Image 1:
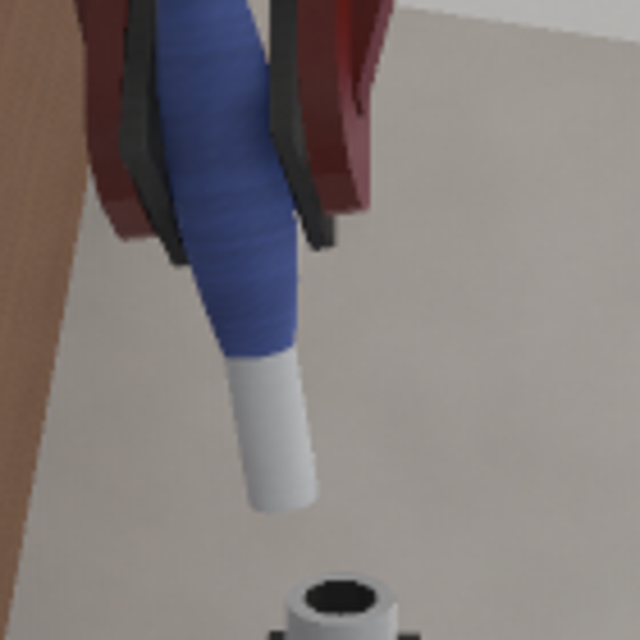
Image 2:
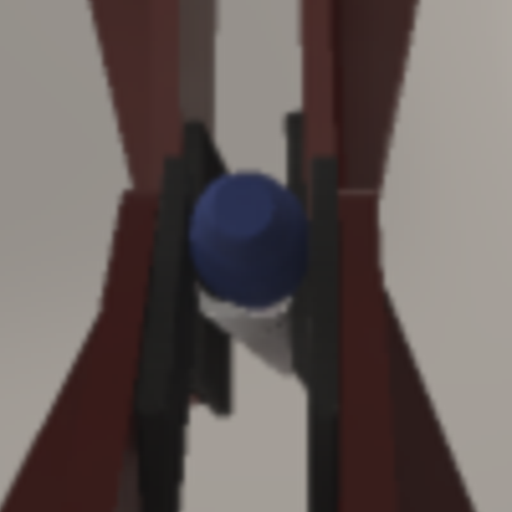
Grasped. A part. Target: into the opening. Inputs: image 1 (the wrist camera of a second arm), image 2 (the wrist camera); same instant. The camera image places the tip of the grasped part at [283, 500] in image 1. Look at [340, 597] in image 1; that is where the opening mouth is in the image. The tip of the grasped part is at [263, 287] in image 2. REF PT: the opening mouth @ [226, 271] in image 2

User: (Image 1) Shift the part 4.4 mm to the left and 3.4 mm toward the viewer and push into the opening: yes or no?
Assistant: No. That move goes the wrong way. Tilt the part's rear end 8° to the right and 5° toward the viewer, pivoting on its tip. Move the part 4.4 mm to the right and 3.4 mm toward the viewer. Then push it straight in.
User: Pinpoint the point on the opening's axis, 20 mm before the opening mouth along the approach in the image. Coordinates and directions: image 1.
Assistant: [341, 355]
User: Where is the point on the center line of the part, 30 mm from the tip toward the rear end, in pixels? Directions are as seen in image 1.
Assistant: [221, 119]
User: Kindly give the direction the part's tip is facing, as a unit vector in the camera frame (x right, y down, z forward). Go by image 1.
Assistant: [0.14, 0.96, 0.25]
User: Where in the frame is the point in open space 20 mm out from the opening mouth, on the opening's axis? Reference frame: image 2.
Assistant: [177, 222]
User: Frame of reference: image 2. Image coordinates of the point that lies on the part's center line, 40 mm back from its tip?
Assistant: [244, 214]
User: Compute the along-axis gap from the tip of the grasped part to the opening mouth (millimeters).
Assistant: 6.7 mm
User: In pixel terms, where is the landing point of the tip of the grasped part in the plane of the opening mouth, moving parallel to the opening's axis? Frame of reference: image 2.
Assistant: [277, 301]
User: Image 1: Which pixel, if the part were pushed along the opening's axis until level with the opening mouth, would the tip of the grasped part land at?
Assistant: [284, 577]
